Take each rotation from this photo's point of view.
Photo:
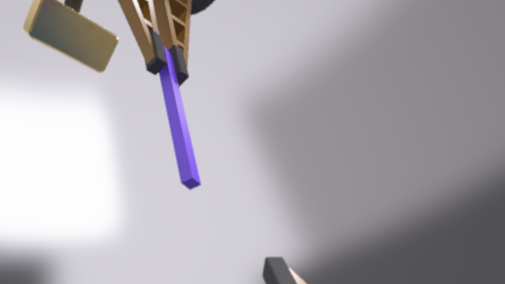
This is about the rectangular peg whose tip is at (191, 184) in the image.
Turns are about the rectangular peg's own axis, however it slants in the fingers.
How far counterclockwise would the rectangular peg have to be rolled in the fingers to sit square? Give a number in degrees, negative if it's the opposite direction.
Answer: 16
